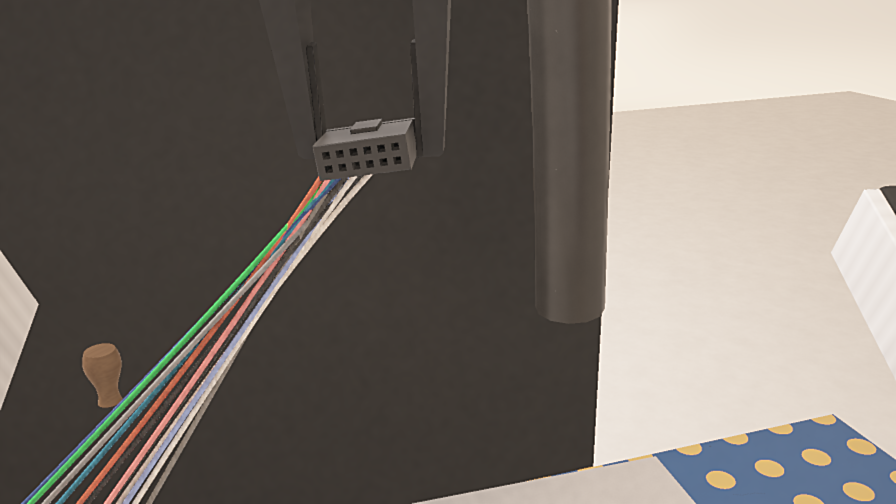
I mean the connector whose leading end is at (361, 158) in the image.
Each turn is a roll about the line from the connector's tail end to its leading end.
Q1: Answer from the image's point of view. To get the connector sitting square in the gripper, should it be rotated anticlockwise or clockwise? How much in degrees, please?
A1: Clockwise, 6 deg

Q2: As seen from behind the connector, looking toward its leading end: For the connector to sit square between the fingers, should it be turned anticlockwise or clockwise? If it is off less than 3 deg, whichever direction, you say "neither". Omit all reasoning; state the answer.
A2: Anticlockwise

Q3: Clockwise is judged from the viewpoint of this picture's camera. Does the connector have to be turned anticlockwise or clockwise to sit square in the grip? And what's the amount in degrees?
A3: Clockwise, 6 deg
